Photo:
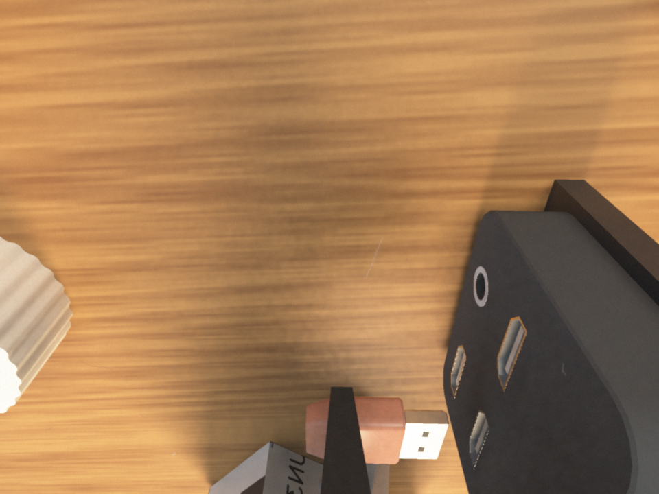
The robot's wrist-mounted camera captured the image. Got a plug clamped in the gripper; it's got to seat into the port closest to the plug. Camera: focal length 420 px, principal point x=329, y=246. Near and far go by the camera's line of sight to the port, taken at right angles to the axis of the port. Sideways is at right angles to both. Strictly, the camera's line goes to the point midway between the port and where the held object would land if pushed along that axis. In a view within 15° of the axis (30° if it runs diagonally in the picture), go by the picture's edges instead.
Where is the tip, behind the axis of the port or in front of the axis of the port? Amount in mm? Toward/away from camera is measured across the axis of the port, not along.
behind, 0.5 mm

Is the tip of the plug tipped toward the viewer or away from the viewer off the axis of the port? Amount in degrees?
0.0°

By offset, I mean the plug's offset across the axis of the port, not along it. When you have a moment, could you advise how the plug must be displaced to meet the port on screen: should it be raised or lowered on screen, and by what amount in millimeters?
Lowered, 0.6 mm

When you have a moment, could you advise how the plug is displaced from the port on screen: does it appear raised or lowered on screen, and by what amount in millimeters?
Raised, 0.6 mm

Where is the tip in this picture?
x=441, y=432

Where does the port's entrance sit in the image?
x=477, y=436

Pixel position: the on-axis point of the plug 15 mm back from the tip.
x=371, y=430

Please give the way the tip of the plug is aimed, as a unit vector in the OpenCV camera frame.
[1.00, 0.02, 0.00]

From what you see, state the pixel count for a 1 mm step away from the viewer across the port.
1.5

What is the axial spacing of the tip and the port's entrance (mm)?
7.6 mm

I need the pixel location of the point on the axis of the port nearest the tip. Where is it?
x=442, y=435

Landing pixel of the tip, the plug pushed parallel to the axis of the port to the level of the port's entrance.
x=476, y=433
